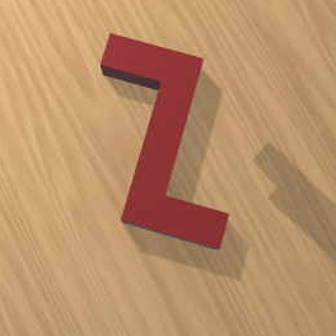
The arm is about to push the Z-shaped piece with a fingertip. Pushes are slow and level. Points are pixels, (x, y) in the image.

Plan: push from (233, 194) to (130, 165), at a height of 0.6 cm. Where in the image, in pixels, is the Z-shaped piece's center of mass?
(162, 140)

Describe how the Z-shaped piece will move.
It slides, and turns clockwise by about 25° (seen from above).
